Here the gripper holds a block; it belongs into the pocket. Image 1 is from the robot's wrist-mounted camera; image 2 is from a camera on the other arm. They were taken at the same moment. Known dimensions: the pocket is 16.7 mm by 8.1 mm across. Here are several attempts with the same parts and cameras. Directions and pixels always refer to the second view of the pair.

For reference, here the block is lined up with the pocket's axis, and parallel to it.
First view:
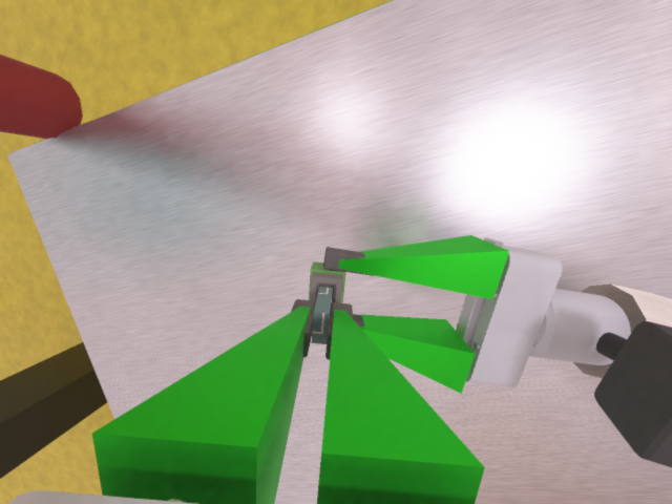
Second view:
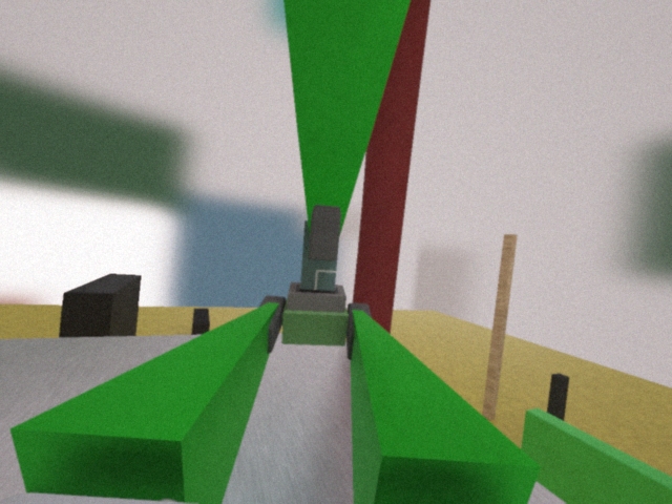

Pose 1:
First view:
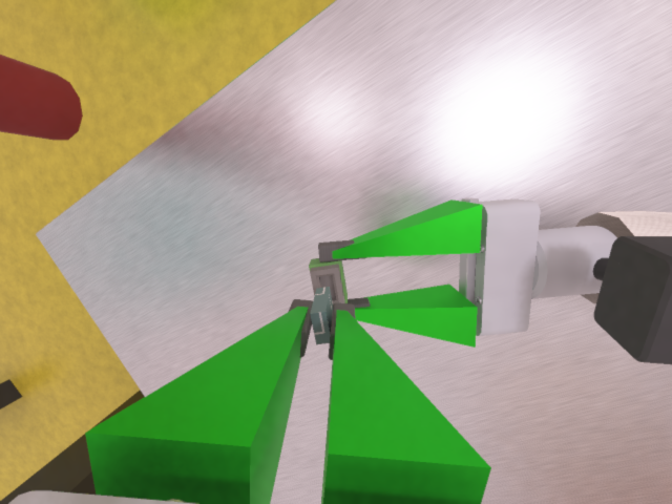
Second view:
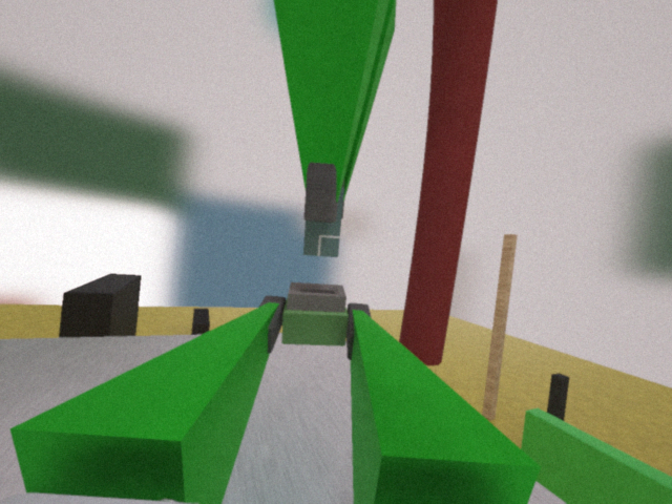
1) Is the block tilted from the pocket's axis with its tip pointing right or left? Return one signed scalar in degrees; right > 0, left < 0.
0
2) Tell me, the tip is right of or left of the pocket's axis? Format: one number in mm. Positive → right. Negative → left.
0.3
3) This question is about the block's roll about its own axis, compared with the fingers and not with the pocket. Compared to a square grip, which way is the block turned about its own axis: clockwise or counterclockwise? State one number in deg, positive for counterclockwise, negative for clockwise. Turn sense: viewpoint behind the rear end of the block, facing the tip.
14
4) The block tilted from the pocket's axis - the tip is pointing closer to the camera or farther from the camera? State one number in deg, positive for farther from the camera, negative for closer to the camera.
0
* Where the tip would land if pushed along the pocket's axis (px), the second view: [317, 289]

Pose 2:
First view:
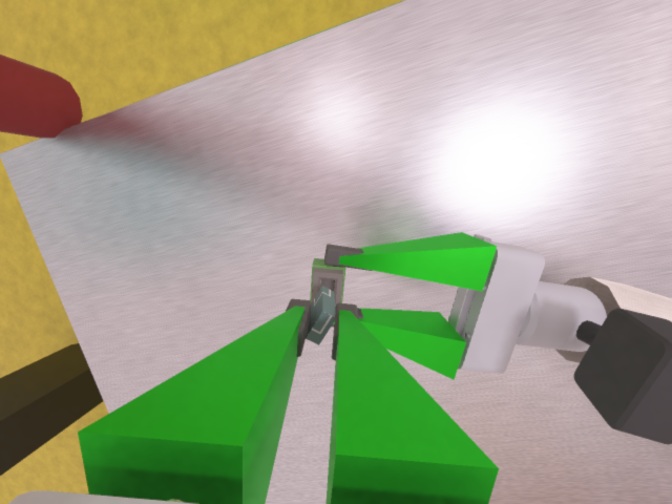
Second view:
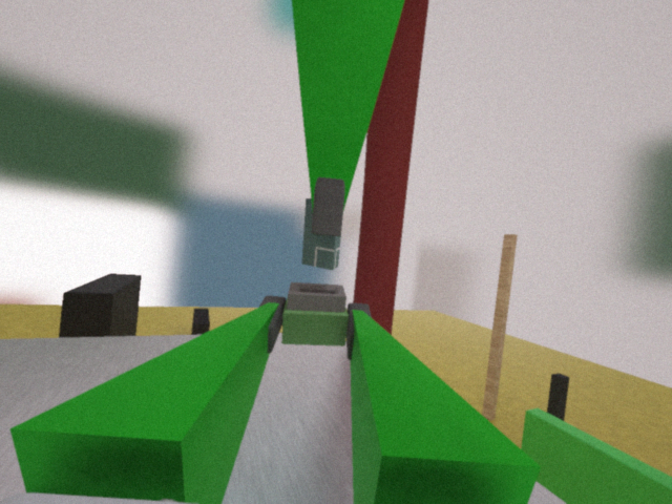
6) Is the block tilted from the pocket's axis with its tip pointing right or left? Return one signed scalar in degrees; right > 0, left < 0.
0
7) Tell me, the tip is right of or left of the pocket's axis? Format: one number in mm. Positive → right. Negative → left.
0.4
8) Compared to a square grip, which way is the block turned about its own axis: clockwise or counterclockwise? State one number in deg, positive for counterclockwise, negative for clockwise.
-26
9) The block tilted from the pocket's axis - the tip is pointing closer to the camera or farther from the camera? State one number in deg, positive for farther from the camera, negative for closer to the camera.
3
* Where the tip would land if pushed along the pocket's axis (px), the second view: [318, 287]

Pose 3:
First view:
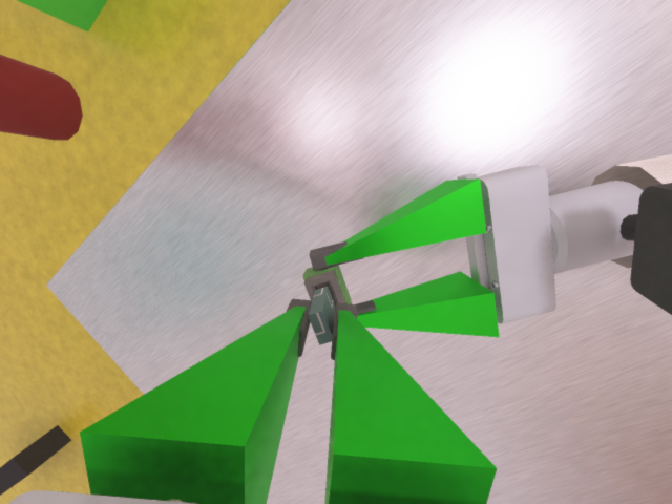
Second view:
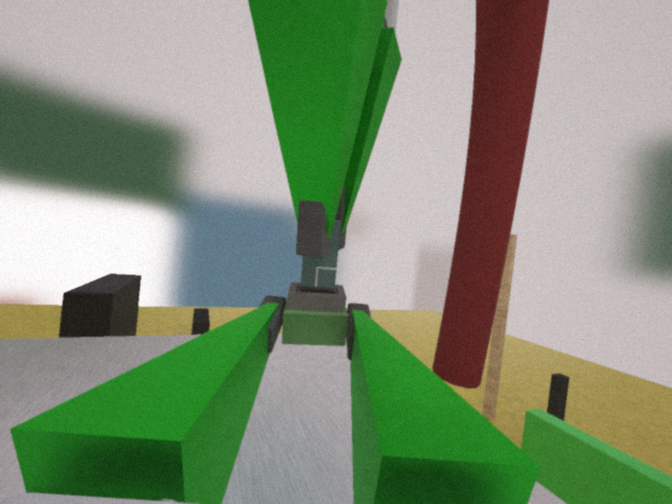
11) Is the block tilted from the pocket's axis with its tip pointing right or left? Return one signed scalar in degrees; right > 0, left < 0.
0
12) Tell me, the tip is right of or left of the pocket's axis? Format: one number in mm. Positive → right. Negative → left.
0.0
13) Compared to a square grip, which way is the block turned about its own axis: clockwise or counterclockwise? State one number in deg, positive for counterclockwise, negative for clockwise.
24
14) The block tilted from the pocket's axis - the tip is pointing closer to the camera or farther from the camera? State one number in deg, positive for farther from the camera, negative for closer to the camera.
0
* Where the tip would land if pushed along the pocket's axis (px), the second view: [317, 289]

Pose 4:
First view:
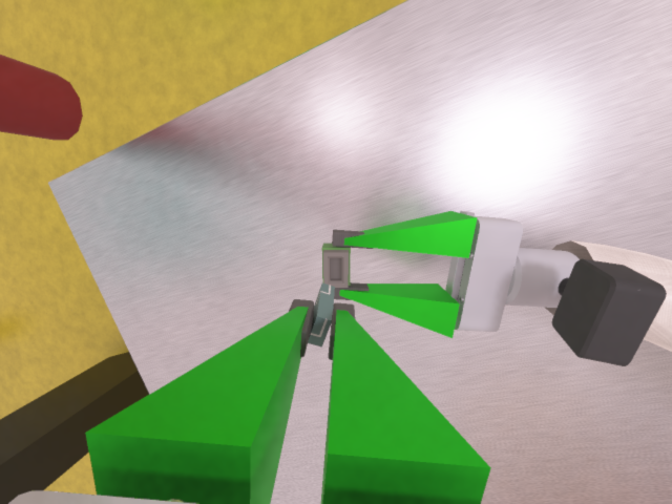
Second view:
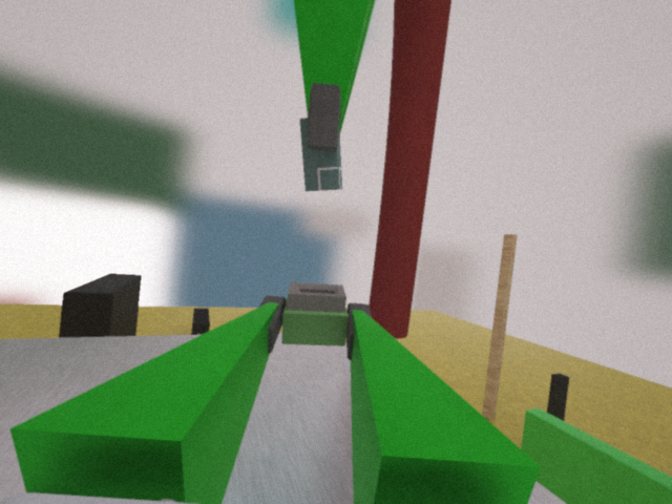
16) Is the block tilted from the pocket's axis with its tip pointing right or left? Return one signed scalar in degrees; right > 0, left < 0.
8
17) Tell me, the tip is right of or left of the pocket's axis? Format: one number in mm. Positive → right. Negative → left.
-0.3
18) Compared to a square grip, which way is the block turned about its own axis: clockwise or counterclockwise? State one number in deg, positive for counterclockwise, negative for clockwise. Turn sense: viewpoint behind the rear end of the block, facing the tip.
-14
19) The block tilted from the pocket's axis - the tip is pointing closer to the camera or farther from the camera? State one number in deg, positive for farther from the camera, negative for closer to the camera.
0
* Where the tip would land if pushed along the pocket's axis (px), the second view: [316, 285]

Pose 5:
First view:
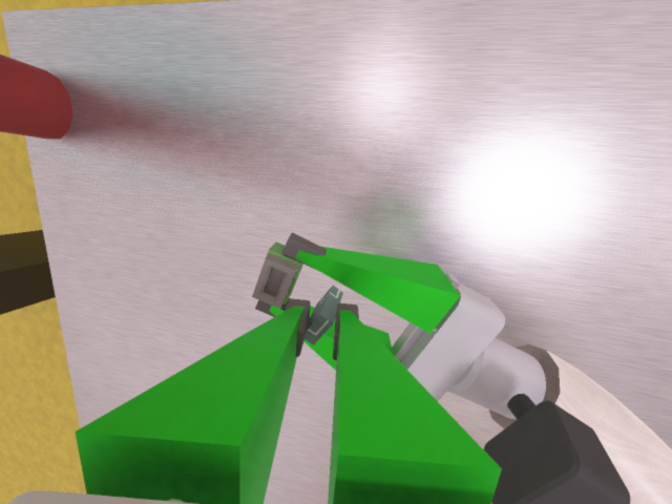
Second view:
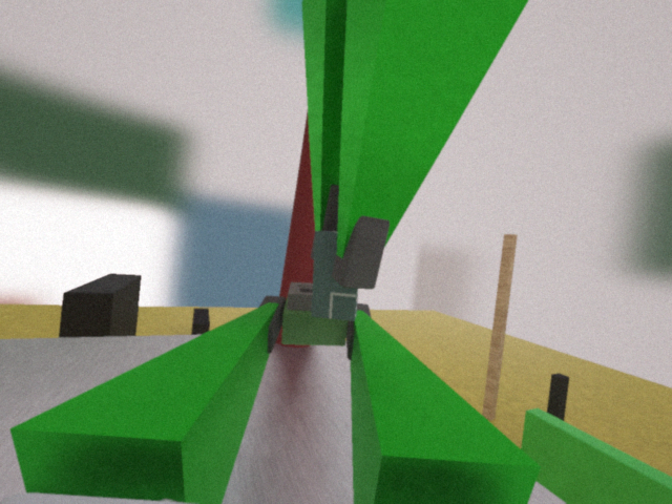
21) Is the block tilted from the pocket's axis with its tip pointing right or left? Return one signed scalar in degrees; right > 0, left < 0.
2
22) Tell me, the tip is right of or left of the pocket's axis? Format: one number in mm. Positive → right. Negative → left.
8.0
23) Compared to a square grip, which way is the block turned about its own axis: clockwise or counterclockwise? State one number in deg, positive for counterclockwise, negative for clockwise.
-32
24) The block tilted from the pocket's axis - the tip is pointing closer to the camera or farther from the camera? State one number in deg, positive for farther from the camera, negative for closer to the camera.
-4
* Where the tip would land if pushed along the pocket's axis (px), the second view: [334, 317]
